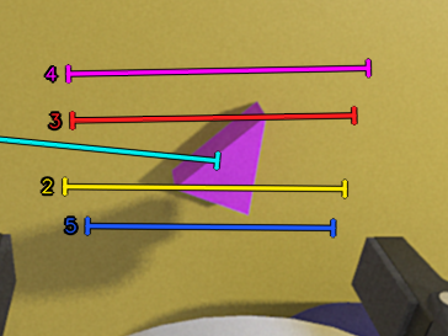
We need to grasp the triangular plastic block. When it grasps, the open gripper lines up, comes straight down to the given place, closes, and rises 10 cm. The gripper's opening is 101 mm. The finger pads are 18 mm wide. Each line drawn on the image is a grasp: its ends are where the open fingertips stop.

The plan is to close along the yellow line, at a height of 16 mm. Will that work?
No
